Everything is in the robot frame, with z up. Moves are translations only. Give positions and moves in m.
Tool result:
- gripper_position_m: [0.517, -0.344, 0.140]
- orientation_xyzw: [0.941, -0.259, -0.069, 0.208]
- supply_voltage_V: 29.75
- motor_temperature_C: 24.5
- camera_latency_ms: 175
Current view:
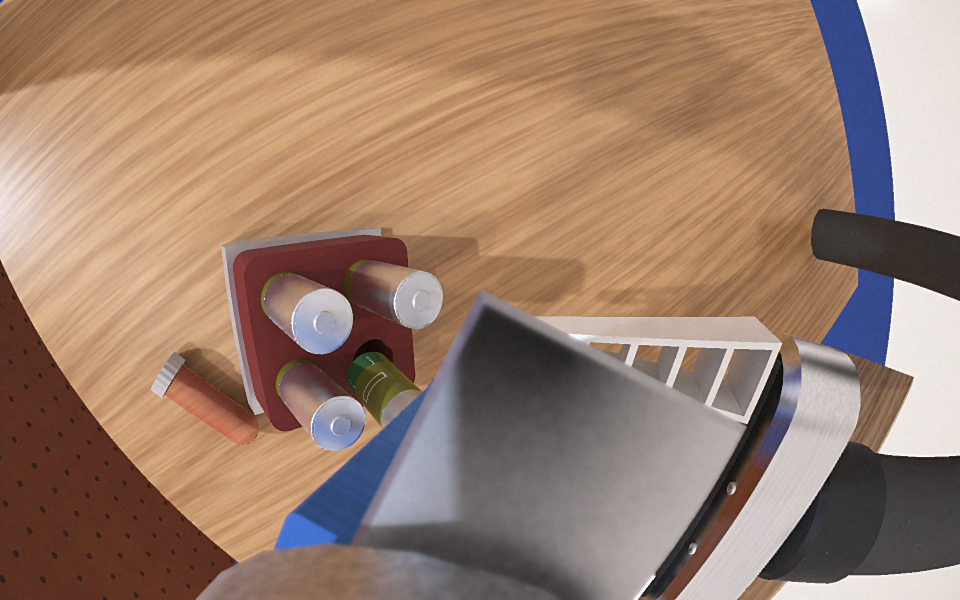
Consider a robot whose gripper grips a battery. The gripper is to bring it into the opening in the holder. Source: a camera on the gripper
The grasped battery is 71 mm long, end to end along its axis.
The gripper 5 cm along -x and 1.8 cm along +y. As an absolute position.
[0.467, -0.326, 0.140]

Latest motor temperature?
24.5 C
